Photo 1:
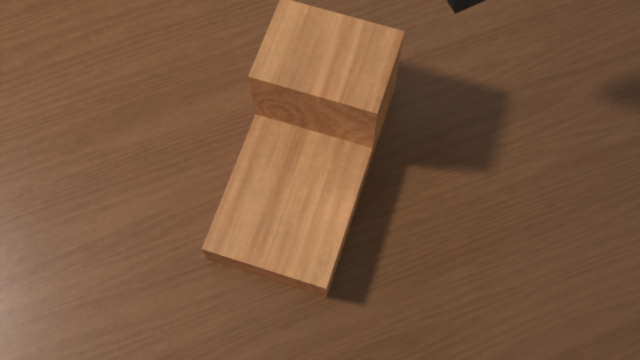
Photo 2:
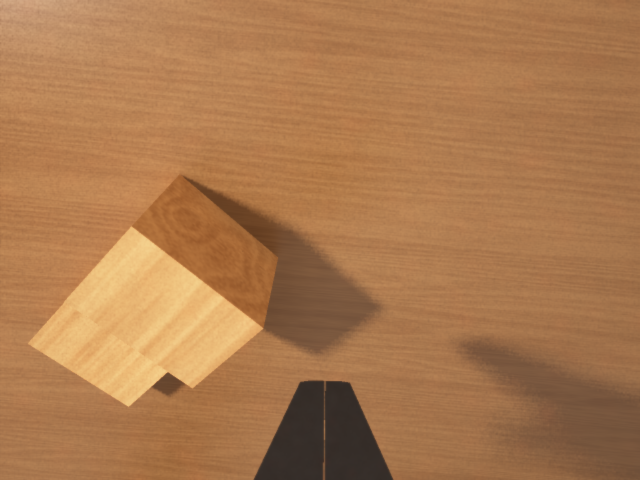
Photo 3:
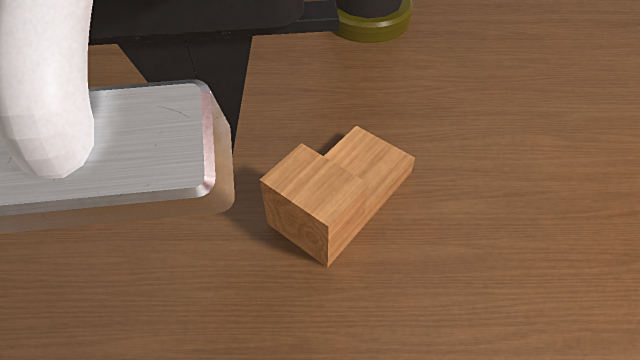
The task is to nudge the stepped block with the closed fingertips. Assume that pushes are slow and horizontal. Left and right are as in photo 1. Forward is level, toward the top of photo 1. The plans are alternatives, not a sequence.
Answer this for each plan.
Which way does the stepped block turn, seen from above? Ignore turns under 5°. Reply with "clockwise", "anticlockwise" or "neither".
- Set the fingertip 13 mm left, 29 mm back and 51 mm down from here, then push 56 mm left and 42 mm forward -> anticlockwise
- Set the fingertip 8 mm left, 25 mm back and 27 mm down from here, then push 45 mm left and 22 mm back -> clockwise
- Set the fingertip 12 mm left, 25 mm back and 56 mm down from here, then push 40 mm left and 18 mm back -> clockwise
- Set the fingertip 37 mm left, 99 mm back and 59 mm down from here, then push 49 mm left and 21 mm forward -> clockwise
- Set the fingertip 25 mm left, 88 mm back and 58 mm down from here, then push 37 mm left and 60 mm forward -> clockwise
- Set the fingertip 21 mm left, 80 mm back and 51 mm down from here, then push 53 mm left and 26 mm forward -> clockwise
